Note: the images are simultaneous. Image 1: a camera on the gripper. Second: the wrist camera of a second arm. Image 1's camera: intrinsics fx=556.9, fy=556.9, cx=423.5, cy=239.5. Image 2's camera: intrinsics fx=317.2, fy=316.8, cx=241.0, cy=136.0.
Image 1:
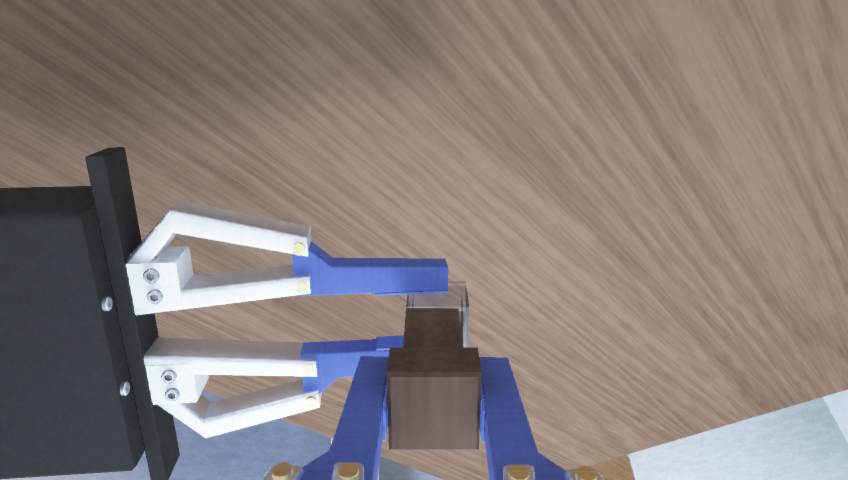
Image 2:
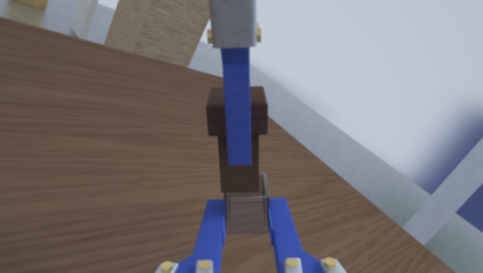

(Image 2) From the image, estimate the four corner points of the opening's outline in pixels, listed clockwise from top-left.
(228, 175), (262, 174), (265, 194), (227, 195)
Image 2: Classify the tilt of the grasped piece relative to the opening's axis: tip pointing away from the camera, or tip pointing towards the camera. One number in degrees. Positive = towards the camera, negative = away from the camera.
+1
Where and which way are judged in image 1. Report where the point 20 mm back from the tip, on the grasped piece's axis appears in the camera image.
(432, 360)
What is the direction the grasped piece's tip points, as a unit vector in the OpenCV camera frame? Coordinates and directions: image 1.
[0.00, -0.33, 0.94]
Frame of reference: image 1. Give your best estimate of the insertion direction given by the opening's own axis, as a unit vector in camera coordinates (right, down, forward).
[0.02, -0.33, 0.94]
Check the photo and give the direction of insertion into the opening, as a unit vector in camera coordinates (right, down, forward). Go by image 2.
[0.03, 0.90, 0.44]
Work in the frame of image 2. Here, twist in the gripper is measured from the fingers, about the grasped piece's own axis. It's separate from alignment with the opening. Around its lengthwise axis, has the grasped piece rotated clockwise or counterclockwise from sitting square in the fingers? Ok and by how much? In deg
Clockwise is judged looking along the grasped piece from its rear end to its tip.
0°
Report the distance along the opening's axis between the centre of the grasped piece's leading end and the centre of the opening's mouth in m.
0.002 m
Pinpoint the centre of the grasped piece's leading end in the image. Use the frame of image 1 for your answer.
(432, 330)
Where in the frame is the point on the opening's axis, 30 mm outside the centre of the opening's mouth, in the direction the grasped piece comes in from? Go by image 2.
(244, 133)
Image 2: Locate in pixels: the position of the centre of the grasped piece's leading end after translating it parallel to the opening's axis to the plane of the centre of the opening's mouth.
(240, 186)
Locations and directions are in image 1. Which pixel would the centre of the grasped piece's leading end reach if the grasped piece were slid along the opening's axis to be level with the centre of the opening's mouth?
(432, 327)
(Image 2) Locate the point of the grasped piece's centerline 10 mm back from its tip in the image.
(239, 166)
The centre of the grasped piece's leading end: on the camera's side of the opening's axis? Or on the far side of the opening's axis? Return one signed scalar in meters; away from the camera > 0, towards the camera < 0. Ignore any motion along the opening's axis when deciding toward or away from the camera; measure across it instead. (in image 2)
-0.002
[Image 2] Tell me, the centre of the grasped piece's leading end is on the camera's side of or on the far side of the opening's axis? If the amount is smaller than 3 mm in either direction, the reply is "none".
none
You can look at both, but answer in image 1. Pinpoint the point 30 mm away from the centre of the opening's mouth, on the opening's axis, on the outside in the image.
(437, 381)
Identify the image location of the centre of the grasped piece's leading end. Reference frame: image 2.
(240, 182)
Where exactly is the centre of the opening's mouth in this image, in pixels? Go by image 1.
(437, 335)
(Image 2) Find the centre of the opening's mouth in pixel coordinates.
(246, 184)
